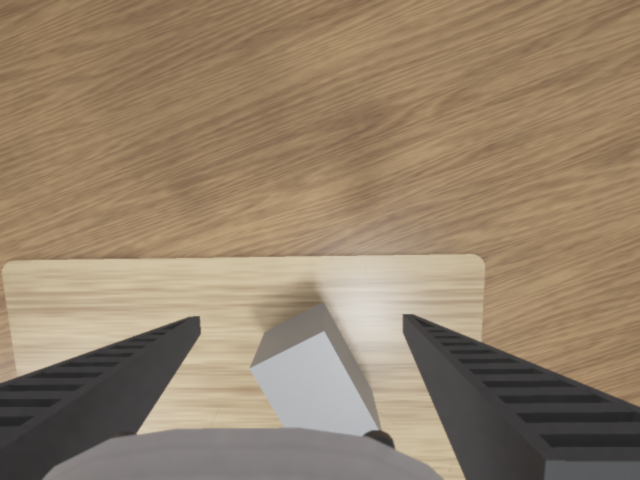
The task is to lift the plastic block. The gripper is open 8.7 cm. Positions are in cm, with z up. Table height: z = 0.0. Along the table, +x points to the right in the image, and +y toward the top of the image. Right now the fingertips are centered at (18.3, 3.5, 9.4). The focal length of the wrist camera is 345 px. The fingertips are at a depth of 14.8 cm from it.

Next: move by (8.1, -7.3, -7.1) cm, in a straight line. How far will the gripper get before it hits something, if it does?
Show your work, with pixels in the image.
Path of the gripper's tip: (301, 324) to (430, 388)
Height above the table: 9.4 cm to 2.2 cm
After 7.9 cm, a finger hits the plastic block at (308, 376).
Answer: About 7.9 cm
